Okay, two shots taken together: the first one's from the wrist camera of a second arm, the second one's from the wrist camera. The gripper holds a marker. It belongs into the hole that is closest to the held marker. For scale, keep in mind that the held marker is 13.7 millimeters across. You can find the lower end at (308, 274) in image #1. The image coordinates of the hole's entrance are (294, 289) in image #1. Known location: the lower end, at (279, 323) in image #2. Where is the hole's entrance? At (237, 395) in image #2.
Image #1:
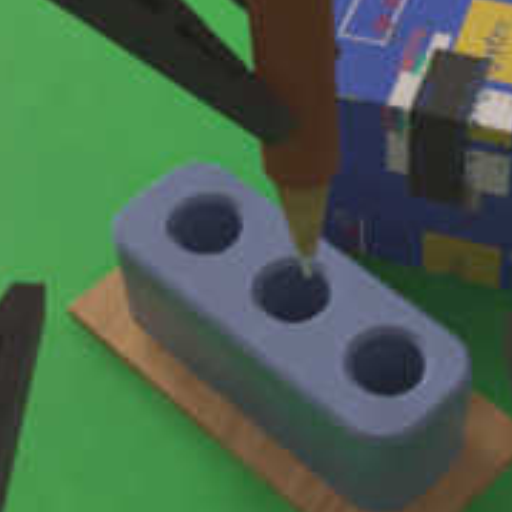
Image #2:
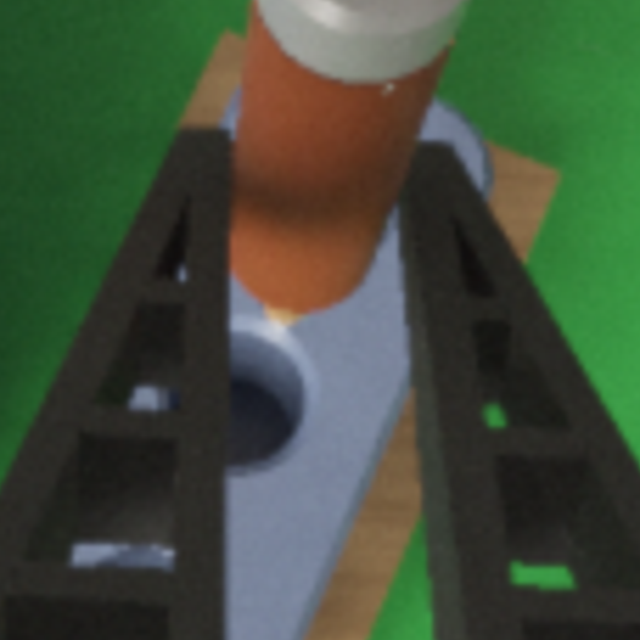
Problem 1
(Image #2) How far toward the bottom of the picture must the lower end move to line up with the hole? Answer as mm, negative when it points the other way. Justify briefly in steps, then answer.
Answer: Lower end at (279, 323), hole at (237, 395)
Gap along the axis ≈ 11.6 mm
Pushed straight in, it lands at (273, 349)
Its miss has a component of 46.5 px toward the top of the picture
Scale that way ≈ 9.15 px/mm
Offset = 46.5 / 9.15 = 5.1 mm
=> 5.1

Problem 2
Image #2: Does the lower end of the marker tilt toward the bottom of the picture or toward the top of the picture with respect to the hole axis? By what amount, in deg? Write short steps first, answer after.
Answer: Lower end at (279, 323)
50 mm back along its center line: (314, 178)
If it were straight, that would be at (314, 178)
The difference has a component of 0.0 px toward the top of the picture
At about 11.75 px/mm, that's 0.0 / 11.75 = 0.0 mm
Its top leans asin(0.0 / 50) = 0° that way
=> 0 degrees
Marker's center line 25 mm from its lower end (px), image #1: (302, 187)
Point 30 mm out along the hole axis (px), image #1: (286, 190)
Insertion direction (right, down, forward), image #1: [0.05, 0.61, 0.79]
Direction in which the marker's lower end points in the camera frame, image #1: [0.05, 0.61, 0.79]
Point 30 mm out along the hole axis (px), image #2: (250, 329)
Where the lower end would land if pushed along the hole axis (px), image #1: (310, 310)

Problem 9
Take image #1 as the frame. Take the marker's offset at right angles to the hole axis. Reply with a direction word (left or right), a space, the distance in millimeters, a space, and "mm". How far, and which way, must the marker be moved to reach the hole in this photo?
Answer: left 3.0 mm

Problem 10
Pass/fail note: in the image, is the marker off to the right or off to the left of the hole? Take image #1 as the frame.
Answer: Off to the right

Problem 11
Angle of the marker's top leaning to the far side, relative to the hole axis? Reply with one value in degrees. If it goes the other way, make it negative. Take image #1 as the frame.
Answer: 0
